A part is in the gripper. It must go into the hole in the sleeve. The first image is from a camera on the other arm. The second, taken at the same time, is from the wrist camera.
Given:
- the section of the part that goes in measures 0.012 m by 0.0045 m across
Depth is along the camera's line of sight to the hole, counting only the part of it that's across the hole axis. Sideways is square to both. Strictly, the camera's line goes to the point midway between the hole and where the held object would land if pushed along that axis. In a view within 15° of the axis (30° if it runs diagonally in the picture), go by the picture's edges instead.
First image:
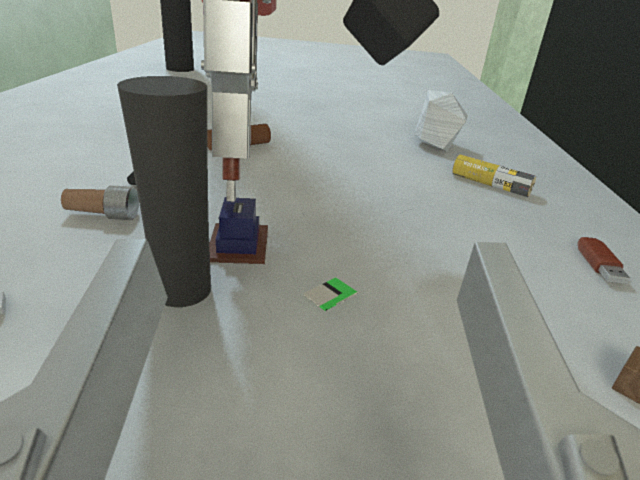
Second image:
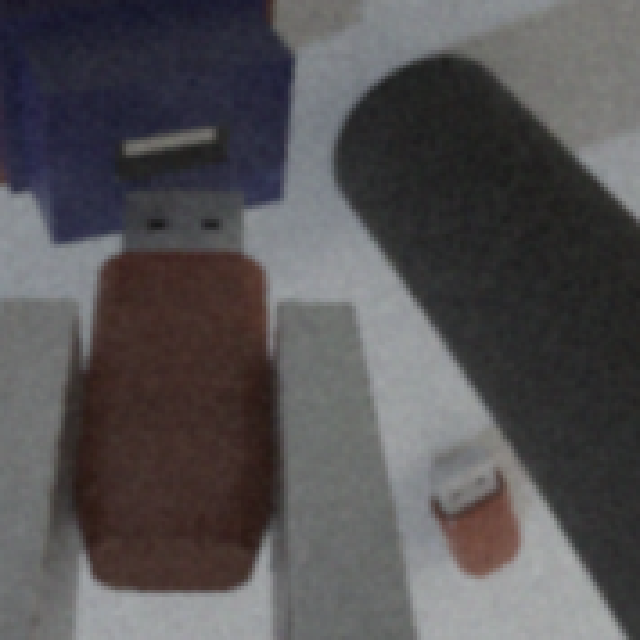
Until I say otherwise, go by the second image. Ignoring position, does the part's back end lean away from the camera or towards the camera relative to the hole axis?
towards

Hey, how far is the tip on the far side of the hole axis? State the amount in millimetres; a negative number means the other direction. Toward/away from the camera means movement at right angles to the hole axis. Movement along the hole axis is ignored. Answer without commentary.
3.6

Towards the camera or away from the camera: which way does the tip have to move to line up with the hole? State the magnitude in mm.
towards, 3.6 mm

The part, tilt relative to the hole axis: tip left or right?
right
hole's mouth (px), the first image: (238, 207)
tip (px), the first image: (231, 200)
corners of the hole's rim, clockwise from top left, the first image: (235, 202), (243, 203), (241, 212), (232, 212)
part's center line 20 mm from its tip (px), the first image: (231, 165)
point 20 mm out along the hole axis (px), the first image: (237, 175)
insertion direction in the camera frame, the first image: [-0.08, 0.86, 0.51]
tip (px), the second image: (185, 206)
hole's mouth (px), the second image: (172, 152)
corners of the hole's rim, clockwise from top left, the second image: (114, 143), (229, 123), (227, 161), (114, 182)
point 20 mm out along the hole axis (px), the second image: (242, 274)
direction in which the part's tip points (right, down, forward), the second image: [0.02, -0.68, 0.74]
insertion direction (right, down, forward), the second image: [-0.33, -0.64, 0.69]
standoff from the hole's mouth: 4.3 mm
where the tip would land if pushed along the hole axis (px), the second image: (172, 182)
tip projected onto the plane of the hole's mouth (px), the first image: (231, 207)
